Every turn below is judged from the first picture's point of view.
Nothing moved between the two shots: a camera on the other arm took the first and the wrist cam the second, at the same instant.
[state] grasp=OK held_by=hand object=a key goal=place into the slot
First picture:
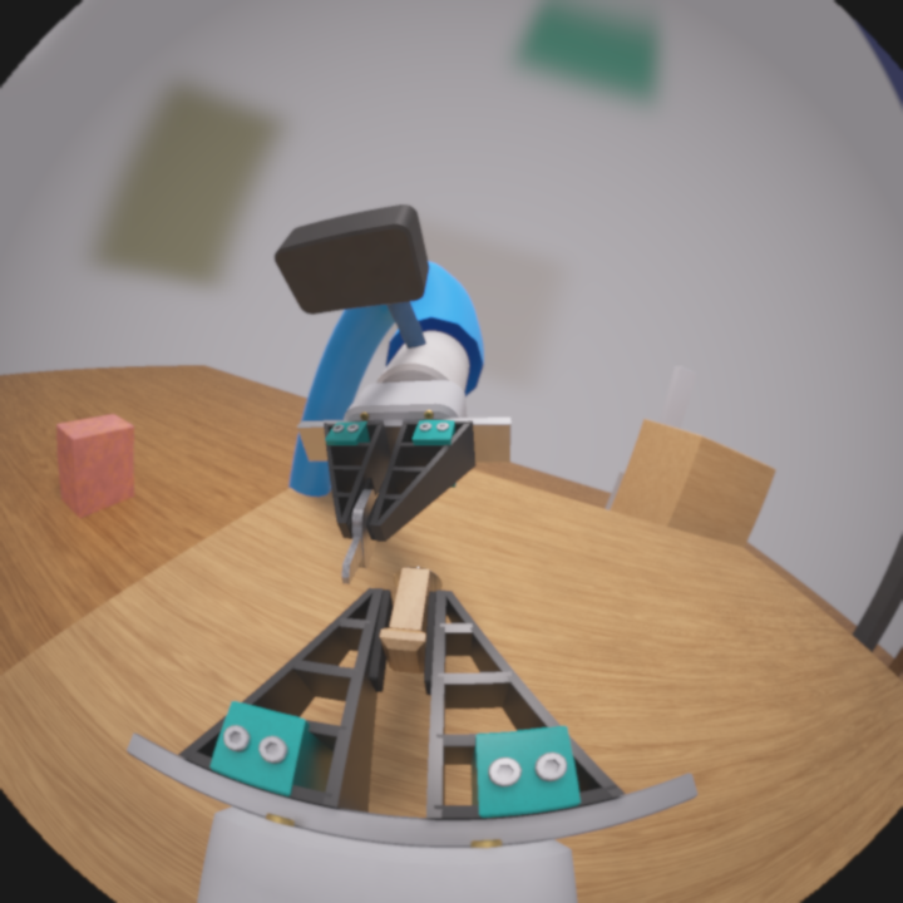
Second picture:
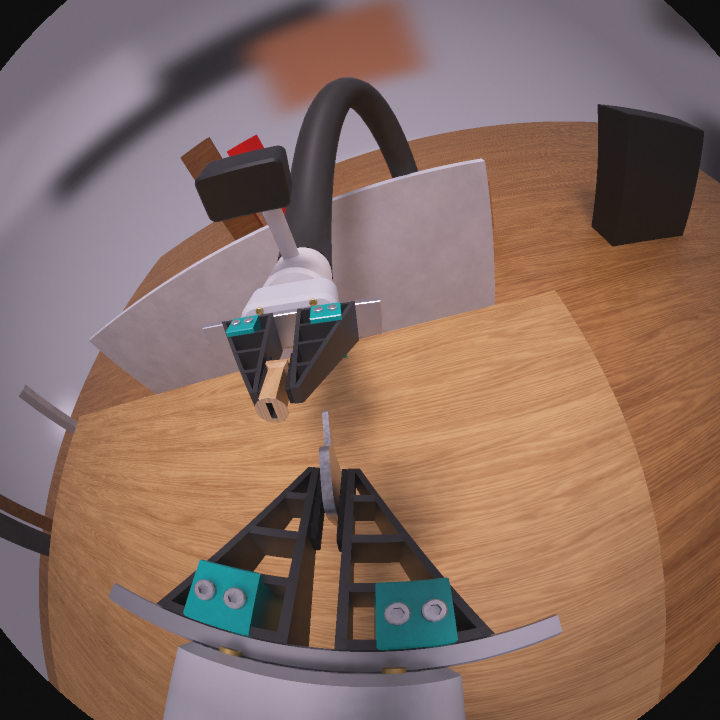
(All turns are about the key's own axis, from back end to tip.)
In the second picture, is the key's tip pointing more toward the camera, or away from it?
away
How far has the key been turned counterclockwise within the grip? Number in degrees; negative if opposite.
-5
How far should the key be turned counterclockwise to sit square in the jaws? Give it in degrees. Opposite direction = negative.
+5
